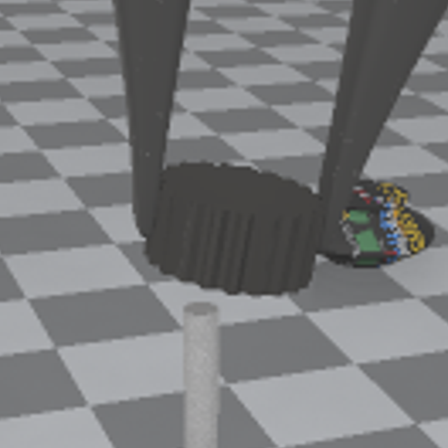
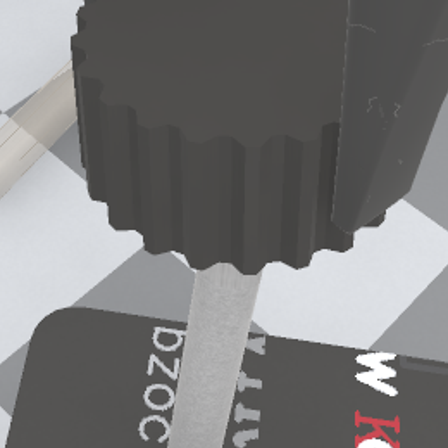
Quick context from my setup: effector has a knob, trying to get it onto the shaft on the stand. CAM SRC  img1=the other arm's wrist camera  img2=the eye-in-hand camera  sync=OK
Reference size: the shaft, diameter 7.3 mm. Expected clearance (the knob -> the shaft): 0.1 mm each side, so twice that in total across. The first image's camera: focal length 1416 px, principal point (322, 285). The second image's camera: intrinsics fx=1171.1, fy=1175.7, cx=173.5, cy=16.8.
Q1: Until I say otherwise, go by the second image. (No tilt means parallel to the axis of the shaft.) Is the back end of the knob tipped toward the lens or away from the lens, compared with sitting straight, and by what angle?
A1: Away from the lens, 6.3°
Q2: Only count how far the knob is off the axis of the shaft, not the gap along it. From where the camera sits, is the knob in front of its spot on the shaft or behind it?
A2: behind
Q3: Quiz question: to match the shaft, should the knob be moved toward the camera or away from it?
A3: Toward it
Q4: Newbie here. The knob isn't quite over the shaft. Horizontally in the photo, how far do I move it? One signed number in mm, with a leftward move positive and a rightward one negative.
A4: -1.1 mm
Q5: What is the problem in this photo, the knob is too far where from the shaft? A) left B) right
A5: A
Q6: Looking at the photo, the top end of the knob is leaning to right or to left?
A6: left
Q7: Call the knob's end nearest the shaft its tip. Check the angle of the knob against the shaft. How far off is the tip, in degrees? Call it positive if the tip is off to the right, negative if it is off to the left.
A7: +7.3°
